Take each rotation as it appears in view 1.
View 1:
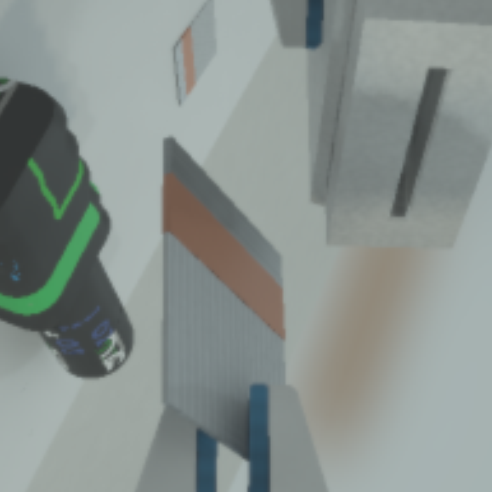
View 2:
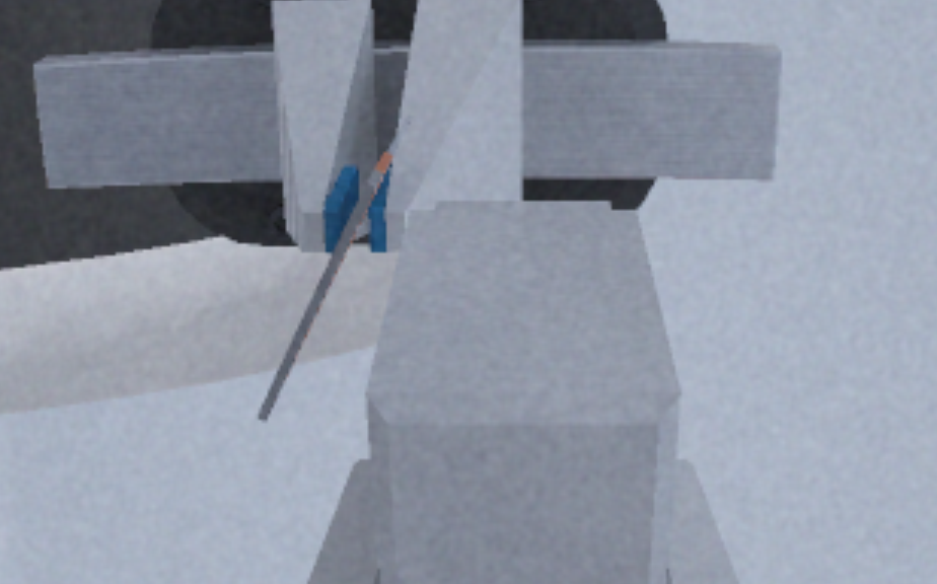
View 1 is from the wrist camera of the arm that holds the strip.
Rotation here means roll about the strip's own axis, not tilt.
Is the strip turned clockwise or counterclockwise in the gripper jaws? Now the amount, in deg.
27.2° counterclockwise
